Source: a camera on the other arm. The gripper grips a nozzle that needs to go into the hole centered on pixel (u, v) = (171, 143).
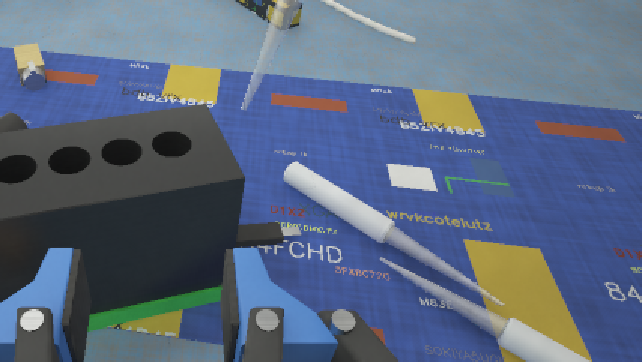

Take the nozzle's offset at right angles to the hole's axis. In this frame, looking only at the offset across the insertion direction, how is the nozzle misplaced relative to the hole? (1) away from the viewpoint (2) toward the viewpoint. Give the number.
2
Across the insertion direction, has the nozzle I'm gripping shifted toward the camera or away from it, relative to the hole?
It has shifted toward the camera.
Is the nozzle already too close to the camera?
Yes
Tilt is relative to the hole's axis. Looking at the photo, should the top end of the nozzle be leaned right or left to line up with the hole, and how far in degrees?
Left, 14°
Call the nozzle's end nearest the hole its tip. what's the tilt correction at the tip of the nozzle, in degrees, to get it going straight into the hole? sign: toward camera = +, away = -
-6°
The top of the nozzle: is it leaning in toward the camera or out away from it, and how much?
Out away from the camera, 6 degrees
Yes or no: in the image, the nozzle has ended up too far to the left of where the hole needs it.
No
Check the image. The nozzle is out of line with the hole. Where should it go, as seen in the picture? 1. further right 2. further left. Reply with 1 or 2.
2
